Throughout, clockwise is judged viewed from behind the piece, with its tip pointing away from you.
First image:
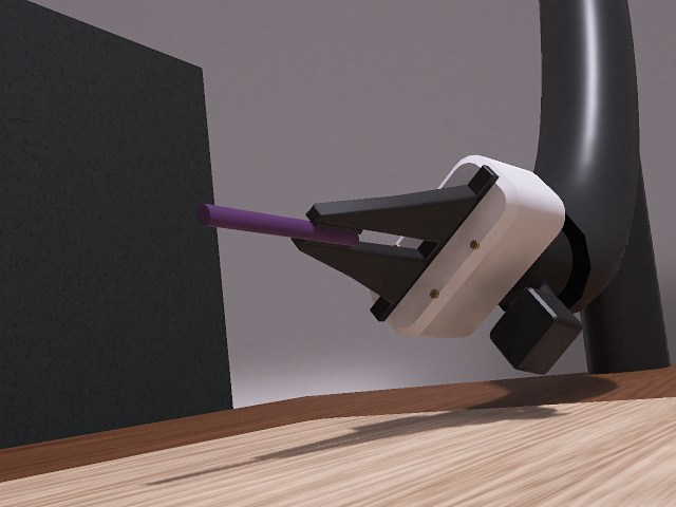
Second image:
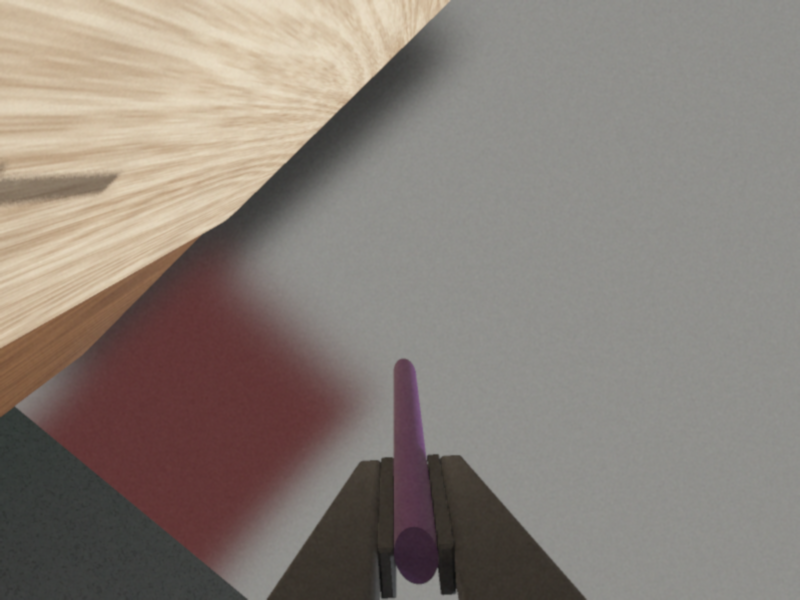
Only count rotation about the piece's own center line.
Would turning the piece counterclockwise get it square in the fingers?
No
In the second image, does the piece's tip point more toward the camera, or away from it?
Away
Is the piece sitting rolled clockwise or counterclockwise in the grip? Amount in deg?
Counterclockwise, 6°
